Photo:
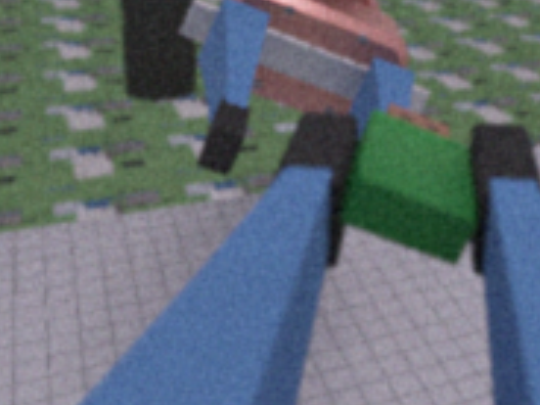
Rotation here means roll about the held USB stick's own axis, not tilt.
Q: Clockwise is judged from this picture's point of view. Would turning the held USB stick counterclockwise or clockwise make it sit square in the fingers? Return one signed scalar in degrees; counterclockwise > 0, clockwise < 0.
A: +19
